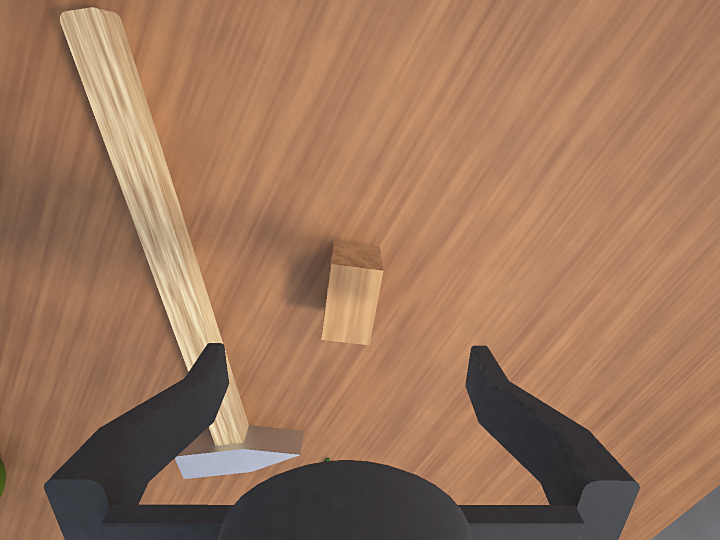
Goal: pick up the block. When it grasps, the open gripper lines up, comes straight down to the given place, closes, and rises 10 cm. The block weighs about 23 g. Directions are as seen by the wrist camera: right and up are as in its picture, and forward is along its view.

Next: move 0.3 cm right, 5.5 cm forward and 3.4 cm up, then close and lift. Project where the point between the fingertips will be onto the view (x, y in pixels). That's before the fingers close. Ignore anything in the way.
[356, 278]

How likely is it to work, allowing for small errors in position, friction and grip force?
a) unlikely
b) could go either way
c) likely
c

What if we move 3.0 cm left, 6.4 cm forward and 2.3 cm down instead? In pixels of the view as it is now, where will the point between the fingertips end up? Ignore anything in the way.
[296, 382]

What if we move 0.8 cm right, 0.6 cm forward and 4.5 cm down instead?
[366, 472]
